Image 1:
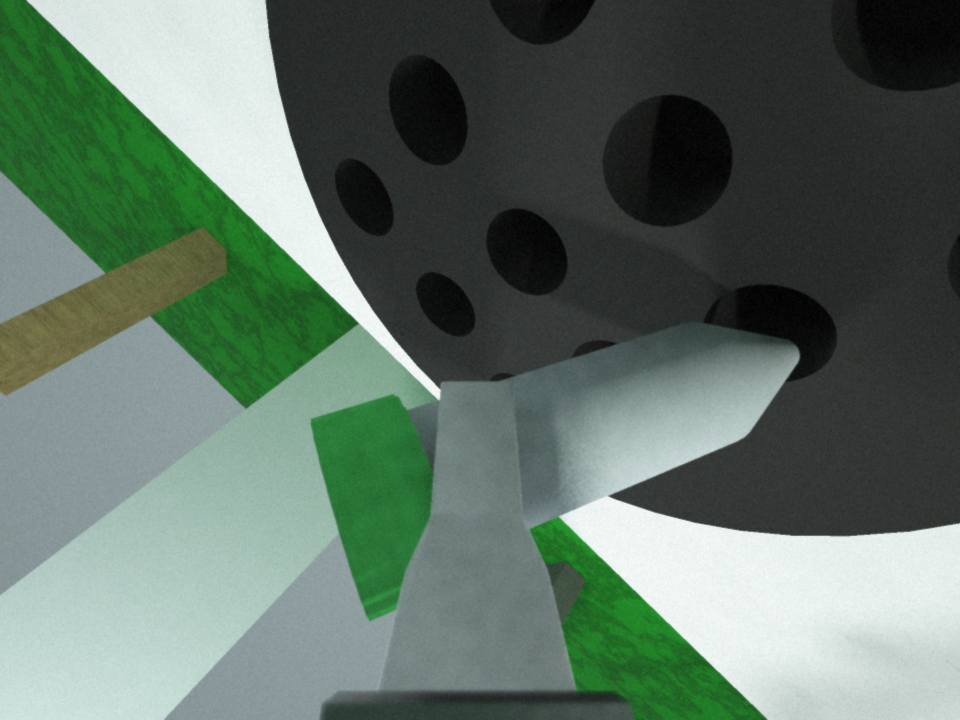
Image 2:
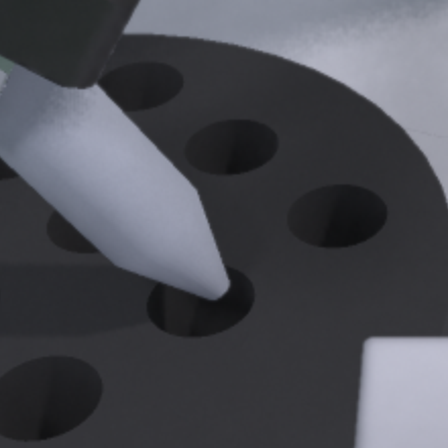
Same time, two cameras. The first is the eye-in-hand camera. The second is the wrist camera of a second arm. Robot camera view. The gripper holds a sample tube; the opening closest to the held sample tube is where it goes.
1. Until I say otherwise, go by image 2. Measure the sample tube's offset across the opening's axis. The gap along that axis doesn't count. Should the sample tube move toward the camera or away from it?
away
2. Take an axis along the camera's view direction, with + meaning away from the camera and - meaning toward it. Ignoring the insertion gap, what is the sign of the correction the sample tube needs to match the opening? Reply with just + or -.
+
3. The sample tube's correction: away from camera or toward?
Away from the camera.
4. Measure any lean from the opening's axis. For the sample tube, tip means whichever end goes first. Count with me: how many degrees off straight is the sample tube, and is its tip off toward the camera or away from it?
12.3 degrees, toward the camera.
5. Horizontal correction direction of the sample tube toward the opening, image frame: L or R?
L
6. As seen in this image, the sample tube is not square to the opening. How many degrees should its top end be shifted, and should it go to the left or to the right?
28.8 degrees, to the right
